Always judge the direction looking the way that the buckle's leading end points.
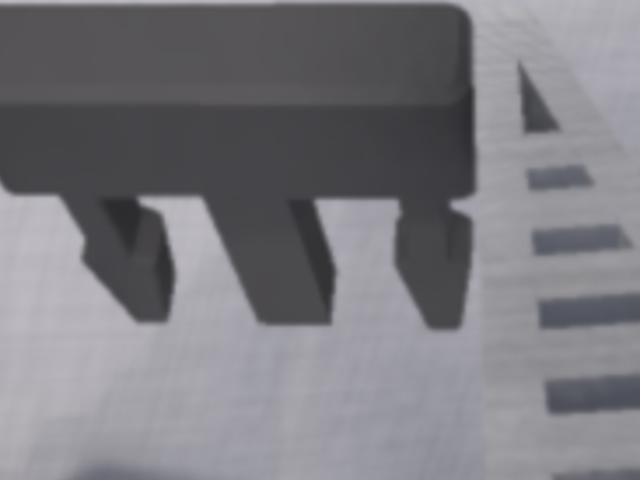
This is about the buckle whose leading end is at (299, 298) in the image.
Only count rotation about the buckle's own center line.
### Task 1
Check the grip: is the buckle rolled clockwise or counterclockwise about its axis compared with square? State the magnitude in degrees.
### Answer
Clockwise, 5.0 degrees

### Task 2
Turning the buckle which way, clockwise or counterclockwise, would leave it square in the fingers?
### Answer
Counterclockwise
